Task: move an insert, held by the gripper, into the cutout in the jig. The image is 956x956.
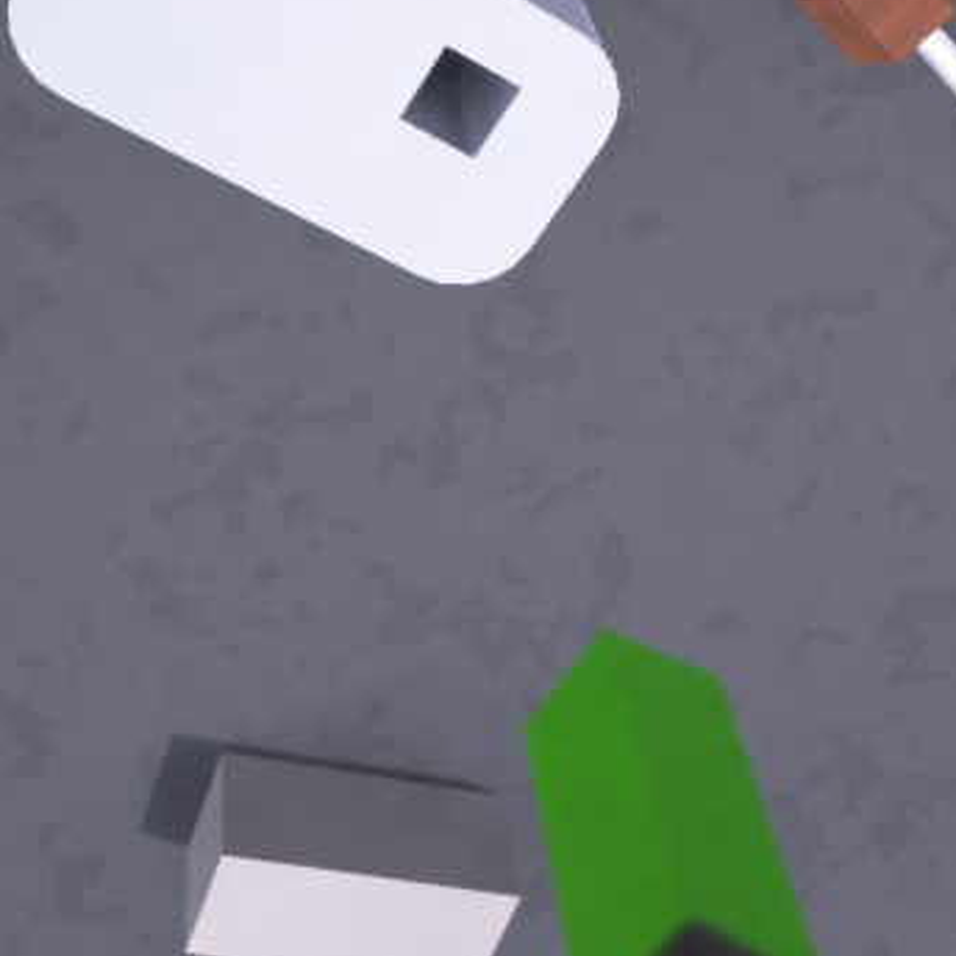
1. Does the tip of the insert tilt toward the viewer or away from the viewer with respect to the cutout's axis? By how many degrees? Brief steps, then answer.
If it were straight, the insert would be seen about 44° from end-on
It's seen about 44° from end-on
Its rear end leans 44 - 44 = 0°
Answer: 0°

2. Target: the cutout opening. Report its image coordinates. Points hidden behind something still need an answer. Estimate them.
(460, 103)

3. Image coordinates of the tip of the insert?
(619, 695)

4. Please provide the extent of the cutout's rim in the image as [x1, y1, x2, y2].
[398, 44, 522, 159]

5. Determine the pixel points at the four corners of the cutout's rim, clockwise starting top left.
(445, 44), (522, 87), (474, 159), (398, 118)

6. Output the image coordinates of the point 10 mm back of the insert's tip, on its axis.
(652, 819)

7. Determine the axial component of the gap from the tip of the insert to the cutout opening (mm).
87.1

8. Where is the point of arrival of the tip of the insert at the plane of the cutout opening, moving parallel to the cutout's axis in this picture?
(462, 103)

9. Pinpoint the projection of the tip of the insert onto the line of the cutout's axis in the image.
(616, 695)
